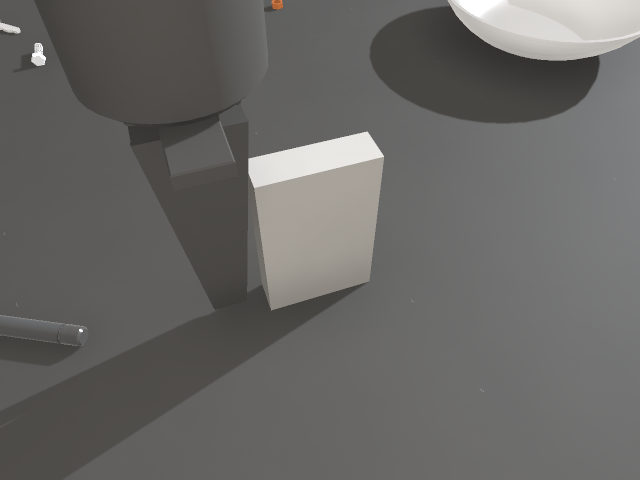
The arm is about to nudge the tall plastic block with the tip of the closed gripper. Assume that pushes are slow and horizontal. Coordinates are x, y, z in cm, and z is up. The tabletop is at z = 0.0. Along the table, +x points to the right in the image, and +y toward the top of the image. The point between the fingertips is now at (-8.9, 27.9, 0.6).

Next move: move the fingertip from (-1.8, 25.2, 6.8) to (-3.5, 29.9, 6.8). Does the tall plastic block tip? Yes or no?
Yes
